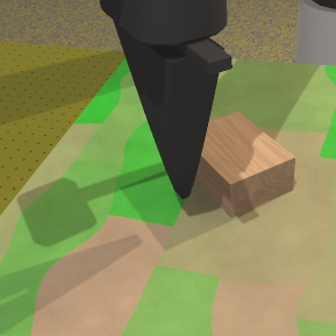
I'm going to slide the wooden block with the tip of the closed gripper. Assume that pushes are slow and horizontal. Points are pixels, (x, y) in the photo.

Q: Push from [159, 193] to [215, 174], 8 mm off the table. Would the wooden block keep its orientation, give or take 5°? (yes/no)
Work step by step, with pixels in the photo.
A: In the photo, it goes mostly right.
The center of mass is at [235, 161]. Projected to the push's height, it's at [235, 167].
The push's line passes through the center of mass.
Pushing right, through the center of mass, slides it with almost no turn.
Answer: yes
